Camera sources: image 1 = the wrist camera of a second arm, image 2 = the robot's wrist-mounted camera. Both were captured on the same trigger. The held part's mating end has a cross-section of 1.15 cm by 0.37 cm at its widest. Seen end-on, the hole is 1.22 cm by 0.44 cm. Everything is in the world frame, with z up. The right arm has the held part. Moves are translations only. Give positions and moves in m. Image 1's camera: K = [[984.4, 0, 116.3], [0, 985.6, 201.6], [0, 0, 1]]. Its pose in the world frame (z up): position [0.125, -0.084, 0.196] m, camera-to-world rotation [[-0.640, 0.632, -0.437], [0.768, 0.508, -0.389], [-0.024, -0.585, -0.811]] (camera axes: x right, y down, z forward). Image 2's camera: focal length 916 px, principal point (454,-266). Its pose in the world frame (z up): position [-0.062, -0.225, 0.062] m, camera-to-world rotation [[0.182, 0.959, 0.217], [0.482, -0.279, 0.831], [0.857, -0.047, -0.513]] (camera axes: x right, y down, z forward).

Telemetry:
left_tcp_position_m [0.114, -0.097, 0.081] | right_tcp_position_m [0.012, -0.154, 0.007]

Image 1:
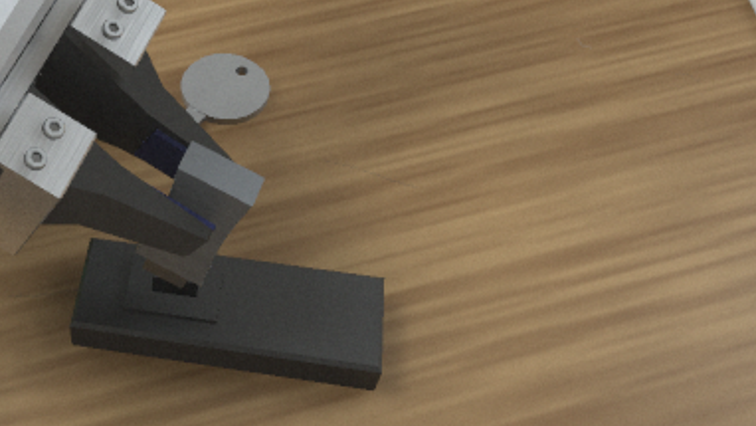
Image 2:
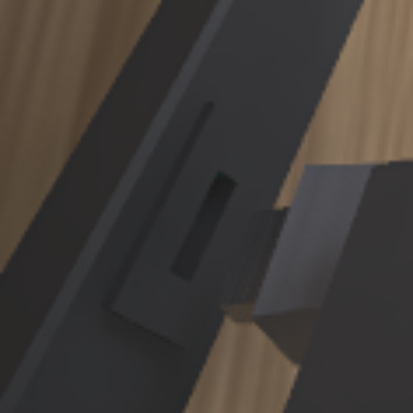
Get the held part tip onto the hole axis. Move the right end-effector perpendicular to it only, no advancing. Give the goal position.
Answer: [0.010, -0.152, 0.007]
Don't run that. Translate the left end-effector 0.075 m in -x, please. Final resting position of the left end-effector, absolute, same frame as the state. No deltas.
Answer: [0.039, -0.097, 0.081]
